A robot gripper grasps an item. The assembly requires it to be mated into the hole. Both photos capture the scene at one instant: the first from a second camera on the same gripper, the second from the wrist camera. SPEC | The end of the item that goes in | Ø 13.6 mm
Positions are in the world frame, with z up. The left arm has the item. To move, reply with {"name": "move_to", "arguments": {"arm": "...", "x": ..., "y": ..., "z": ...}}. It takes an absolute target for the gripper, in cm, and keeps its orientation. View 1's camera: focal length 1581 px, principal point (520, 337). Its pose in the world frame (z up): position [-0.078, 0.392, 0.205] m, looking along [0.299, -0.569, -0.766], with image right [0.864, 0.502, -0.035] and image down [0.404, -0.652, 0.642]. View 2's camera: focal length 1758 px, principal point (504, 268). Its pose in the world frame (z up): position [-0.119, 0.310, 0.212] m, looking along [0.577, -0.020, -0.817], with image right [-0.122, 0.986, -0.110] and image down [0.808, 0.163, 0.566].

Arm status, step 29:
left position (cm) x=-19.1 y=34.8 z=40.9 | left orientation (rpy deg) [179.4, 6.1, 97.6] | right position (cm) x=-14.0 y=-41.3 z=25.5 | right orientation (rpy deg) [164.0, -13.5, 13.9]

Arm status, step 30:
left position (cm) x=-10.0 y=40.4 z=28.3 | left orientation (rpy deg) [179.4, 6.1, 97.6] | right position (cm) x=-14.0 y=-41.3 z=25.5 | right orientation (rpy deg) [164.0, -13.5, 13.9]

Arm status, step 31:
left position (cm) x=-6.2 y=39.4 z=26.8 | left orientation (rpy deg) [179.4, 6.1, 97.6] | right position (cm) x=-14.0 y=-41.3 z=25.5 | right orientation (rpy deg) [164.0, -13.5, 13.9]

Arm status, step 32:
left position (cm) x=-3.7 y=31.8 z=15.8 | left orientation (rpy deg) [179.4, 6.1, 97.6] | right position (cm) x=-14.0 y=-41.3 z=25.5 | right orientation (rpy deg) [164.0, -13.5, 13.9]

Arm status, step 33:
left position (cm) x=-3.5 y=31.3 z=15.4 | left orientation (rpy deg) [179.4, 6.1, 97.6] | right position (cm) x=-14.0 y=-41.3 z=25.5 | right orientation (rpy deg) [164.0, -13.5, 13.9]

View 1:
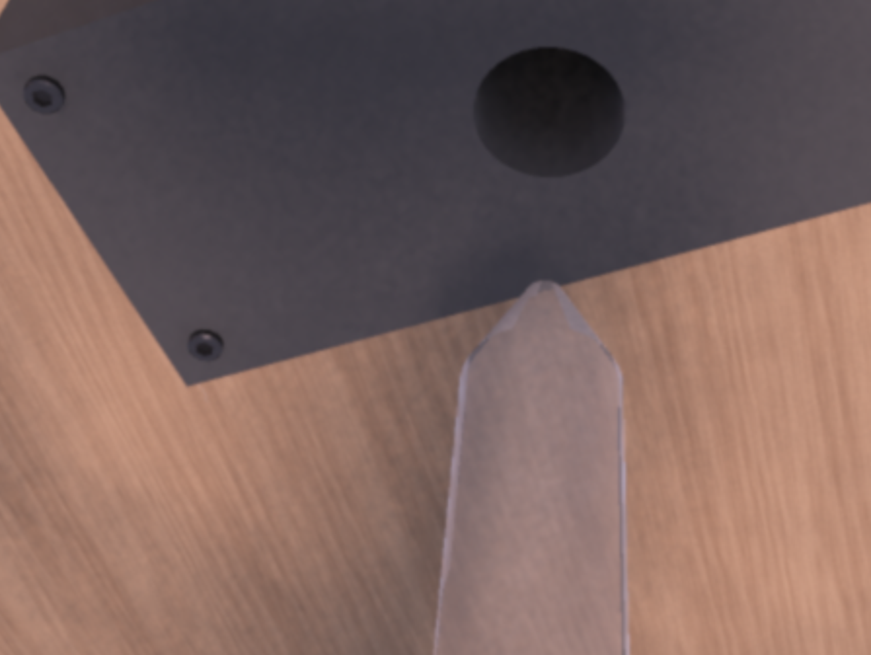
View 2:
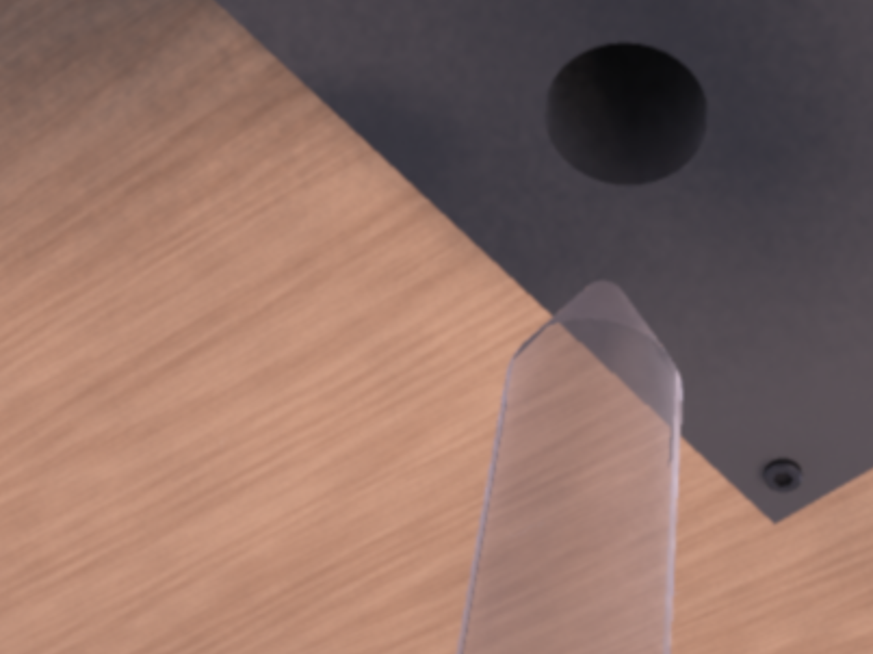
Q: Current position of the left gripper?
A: x=-3.5 y=31.3 z=15.4
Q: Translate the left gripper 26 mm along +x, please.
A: {"name": "move_to", "arguments": {"arm": "left", "x": -0.9, "y": 31.3, "z": 15.4}}
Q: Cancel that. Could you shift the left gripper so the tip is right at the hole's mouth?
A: {"name": "move_to", "arguments": {"arm": "left", "x": -3.5, "y": 31.3, "z": 12.4}}
